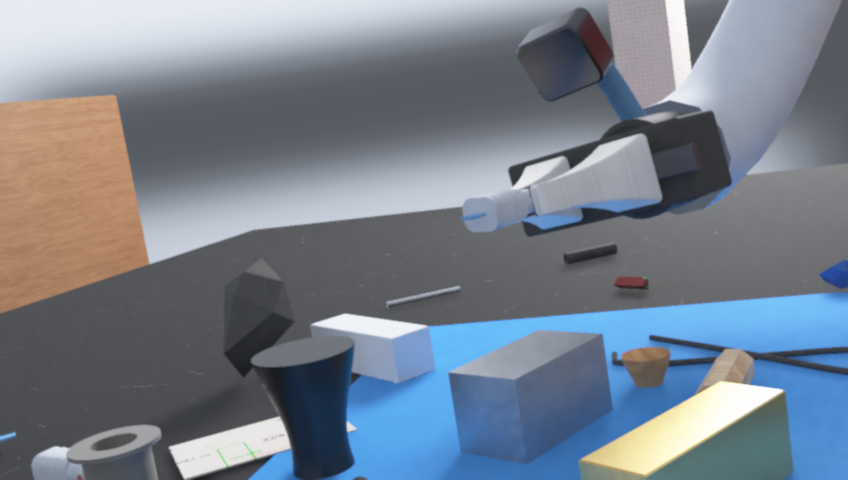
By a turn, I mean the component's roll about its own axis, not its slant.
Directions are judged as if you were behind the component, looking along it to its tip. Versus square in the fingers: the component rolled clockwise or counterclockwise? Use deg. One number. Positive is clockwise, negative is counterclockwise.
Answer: -9
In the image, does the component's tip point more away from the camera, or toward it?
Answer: toward
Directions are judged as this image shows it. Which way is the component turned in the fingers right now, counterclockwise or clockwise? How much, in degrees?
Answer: 9° clockwise
